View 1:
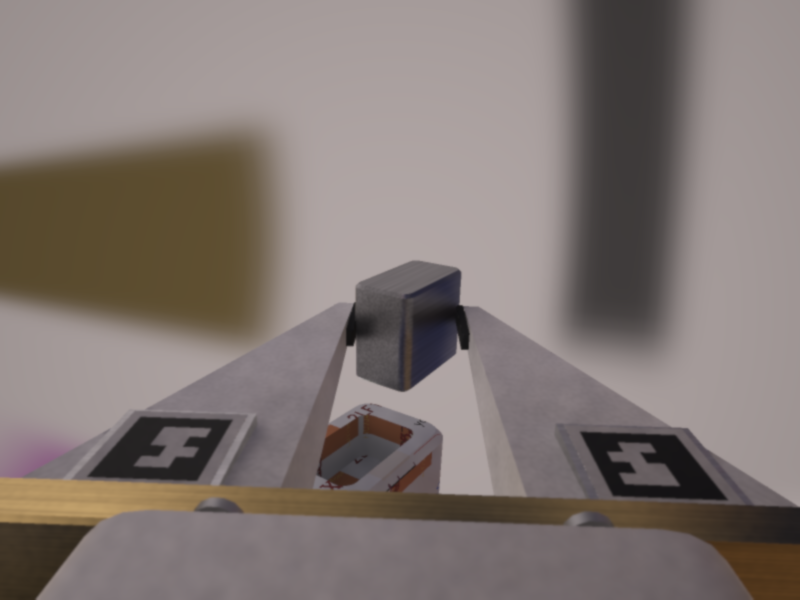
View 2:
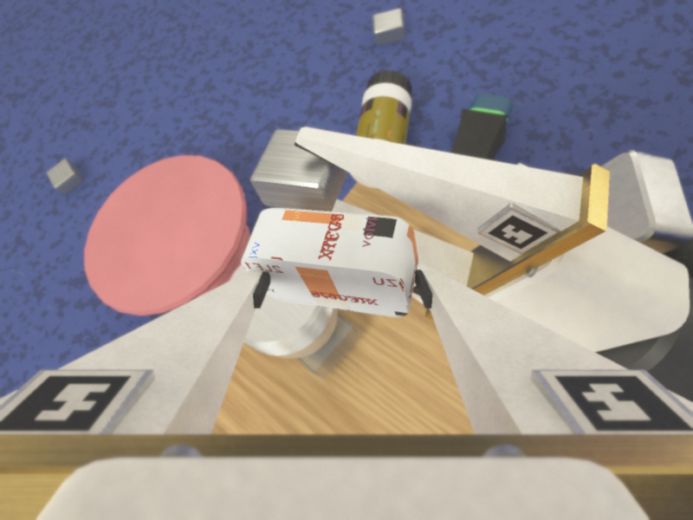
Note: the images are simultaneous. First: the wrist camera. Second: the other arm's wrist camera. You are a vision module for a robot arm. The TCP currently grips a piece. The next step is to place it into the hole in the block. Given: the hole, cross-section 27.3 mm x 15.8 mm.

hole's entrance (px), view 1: (357, 446)
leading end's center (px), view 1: (408, 365)
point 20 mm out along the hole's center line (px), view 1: (359, 363)
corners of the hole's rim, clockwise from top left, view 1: (288, 462), (364, 412), (418, 431), (347, 489)
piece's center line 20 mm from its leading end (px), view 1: (410, 287)
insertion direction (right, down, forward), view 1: [-0.04, 0.96, 0.29]
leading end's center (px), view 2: (290, 197)
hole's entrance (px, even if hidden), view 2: (335, 234)
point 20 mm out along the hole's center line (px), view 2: (350, 182)
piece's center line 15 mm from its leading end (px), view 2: (306, 163)
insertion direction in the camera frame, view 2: [-0.24, 0.86, -0.45]
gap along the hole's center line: 13.4 mm
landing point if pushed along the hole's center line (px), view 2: (277, 231)
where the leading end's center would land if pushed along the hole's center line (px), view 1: (406, 414)
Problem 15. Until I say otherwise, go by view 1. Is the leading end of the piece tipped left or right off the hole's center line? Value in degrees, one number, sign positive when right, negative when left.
1
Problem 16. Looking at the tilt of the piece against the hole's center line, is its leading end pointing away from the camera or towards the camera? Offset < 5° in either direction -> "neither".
neither
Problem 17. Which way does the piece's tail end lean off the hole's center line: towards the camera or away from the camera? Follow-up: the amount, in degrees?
towards, 3°
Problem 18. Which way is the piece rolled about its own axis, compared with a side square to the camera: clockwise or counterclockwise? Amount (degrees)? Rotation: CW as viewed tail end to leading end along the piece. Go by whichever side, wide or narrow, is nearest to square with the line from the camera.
clockwise, 31°
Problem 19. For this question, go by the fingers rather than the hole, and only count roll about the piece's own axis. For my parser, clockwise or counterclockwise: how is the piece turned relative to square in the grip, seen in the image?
clockwise
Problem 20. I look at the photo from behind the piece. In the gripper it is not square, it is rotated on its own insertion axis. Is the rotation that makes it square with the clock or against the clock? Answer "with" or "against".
against
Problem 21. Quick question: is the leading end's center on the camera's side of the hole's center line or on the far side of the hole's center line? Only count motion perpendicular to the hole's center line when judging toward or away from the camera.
far side
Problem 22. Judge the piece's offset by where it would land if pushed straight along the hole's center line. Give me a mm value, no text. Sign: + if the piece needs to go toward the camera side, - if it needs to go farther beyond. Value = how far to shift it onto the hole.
15.6
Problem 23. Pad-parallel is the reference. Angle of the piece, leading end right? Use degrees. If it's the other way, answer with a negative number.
0
